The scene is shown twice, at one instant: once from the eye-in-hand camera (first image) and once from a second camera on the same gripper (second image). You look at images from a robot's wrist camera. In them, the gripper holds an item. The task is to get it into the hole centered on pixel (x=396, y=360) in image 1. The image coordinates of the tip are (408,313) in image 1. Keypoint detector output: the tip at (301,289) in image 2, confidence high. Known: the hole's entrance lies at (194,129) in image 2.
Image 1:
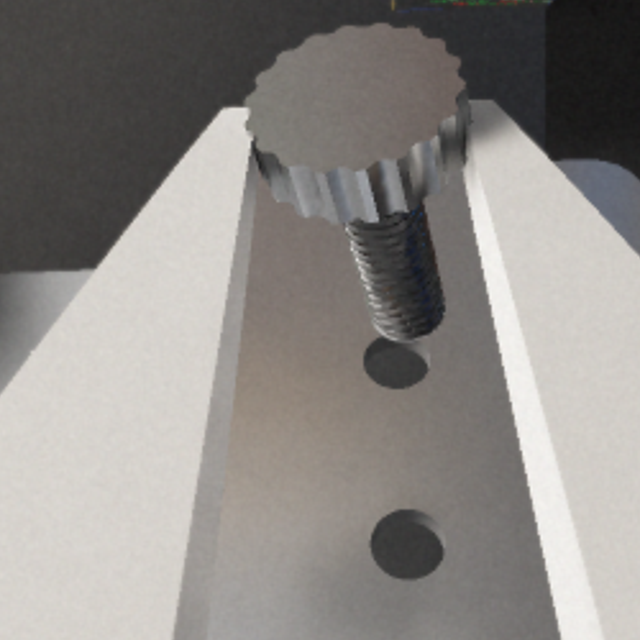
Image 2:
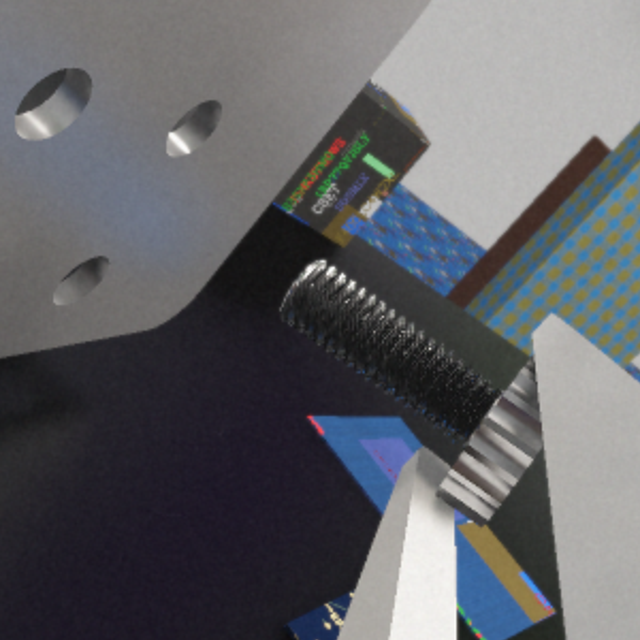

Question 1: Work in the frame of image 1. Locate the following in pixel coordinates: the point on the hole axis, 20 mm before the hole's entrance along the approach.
(397,295)

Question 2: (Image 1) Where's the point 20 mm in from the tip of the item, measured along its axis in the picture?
(387,227)

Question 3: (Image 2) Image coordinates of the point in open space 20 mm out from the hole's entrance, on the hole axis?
(276,211)

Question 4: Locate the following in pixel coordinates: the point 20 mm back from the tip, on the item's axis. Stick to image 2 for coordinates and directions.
(403,362)

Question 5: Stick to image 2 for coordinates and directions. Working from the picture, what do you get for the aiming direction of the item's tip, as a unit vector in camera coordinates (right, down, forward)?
[-0.81, -0.58, -0.01]

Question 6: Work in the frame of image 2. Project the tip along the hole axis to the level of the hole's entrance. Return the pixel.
(138,124)

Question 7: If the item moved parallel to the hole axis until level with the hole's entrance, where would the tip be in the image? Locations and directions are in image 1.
(406,434)

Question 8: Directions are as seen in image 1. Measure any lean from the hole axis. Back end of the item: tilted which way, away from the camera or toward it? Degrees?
Away from the camera, 1.9°

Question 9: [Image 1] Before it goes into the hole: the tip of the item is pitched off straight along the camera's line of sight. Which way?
Toward the lens

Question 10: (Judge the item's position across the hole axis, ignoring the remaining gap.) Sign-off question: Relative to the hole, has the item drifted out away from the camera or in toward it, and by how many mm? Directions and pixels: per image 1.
In toward the camera, 15.9 mm

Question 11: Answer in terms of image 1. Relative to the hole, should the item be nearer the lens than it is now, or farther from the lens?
Farther

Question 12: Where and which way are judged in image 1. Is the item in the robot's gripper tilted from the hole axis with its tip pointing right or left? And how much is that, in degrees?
9.8 deg right

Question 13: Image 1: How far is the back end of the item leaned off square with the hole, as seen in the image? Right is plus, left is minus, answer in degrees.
-9.8°
